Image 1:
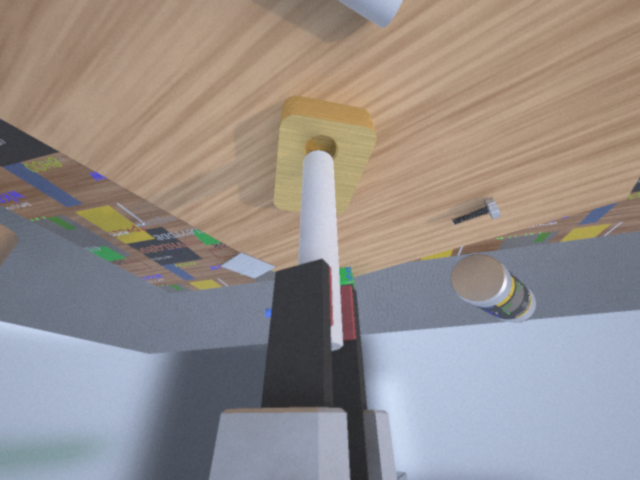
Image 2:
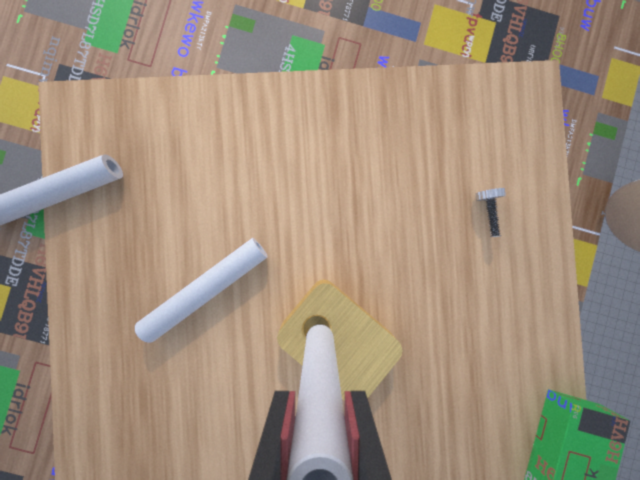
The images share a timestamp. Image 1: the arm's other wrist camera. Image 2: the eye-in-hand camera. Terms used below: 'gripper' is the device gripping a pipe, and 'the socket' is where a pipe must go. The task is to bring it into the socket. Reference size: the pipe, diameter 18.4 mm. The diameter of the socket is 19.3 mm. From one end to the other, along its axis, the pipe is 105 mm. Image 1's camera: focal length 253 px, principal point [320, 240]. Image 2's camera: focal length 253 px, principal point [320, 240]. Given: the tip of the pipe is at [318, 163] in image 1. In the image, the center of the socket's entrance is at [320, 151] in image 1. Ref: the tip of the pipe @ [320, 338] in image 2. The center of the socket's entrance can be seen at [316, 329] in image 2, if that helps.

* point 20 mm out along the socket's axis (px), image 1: [322, 173]
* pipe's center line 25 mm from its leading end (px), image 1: [318, 193]
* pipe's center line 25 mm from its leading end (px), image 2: [320, 354]
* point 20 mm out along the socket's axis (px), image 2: [317, 340]
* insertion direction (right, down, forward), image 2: [-0.03, 0.02, 1.00]
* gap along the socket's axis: 8 mm
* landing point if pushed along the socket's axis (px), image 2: [319, 334]
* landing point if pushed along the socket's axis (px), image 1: [317, 155]
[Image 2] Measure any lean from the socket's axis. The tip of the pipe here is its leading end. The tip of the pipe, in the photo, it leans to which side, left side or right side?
right
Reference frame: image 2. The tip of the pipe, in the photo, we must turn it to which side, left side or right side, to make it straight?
left
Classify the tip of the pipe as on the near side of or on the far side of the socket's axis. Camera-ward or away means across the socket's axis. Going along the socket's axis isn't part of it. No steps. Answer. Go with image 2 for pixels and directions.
far side
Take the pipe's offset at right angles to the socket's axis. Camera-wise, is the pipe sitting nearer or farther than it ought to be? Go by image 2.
farther
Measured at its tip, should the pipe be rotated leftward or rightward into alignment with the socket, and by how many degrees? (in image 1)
Leftward, 2°
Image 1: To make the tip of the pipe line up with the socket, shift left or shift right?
right
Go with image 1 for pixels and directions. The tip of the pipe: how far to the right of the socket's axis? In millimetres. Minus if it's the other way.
-2
